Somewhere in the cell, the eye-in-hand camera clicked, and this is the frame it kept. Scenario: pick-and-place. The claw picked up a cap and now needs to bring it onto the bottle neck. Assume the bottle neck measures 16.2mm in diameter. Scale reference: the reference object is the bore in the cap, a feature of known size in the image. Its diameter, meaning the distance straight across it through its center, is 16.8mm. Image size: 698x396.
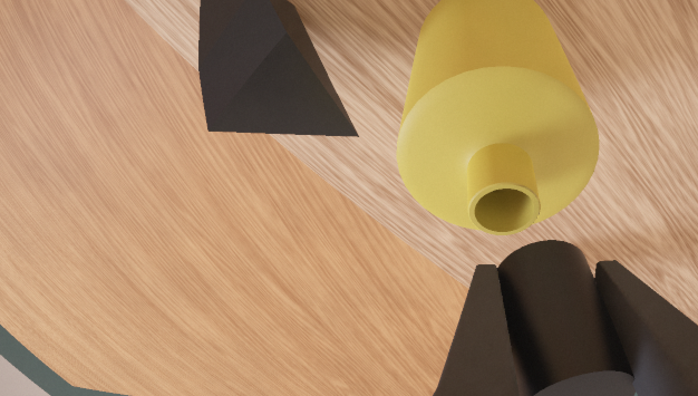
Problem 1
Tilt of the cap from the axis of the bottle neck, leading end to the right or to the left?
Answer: Left

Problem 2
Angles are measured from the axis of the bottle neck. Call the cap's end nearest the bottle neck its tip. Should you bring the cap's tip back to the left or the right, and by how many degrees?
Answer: The right, 6°

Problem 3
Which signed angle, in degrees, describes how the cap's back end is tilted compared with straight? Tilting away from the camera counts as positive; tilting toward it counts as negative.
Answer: -5°

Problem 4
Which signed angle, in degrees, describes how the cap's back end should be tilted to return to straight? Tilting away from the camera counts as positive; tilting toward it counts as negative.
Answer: +5°

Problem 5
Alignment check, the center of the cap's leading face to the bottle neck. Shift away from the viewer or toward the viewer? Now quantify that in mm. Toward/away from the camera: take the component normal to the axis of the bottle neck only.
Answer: Toward, 6 mm

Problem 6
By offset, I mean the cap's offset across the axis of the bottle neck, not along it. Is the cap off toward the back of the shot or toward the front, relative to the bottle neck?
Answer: Toward the back

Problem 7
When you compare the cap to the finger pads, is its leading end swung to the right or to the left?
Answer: Left

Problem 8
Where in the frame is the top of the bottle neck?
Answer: [504, 211]

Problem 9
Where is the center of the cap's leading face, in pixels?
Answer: [540, 275]

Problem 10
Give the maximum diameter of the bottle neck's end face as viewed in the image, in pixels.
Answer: 73 px

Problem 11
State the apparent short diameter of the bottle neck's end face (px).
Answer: 53 px

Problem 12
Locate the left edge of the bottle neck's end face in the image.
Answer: [468, 216]

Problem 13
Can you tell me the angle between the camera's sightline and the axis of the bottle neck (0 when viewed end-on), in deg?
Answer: 44 deg

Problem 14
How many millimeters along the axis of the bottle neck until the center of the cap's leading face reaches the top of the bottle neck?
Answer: 14 mm

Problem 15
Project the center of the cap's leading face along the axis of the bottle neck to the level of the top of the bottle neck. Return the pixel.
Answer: [533, 227]
